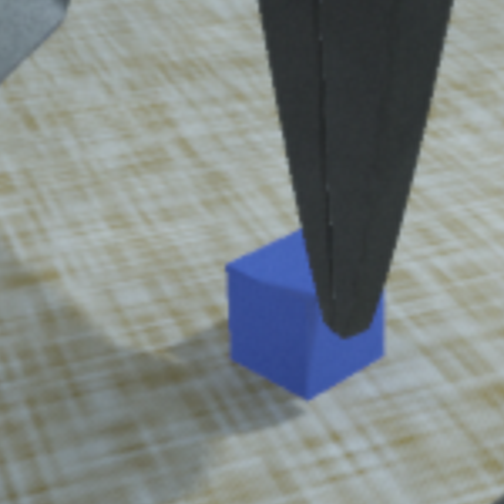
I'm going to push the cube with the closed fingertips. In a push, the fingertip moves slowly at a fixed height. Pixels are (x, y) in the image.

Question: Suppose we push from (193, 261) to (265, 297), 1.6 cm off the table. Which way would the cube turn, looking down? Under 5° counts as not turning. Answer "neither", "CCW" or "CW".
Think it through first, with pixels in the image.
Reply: In the image, it goes mostly right.
The center of mass is at (306, 311). Projected to the push's height, it's at (306, 302).
The push's line passes below the center of mass.
Pushing right, below the center of mass, turns it counterclockwise.
Answer: CCW
